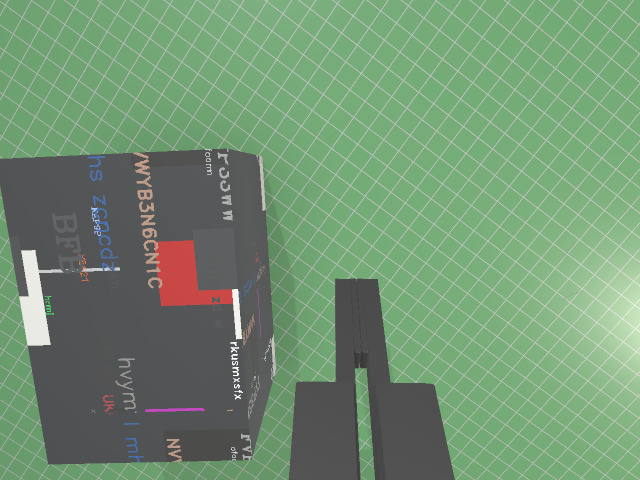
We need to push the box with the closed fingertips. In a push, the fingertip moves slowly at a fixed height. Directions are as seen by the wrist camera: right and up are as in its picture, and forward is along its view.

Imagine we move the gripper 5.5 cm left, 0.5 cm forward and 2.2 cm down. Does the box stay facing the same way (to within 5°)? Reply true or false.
false

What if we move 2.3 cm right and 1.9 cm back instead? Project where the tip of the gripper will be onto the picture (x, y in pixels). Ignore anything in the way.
[431, 293]

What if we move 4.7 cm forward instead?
[347, 275]

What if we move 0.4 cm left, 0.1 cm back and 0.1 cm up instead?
[344, 283]

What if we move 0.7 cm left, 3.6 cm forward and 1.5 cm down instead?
[333, 309]

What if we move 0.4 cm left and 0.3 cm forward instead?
[345, 285]
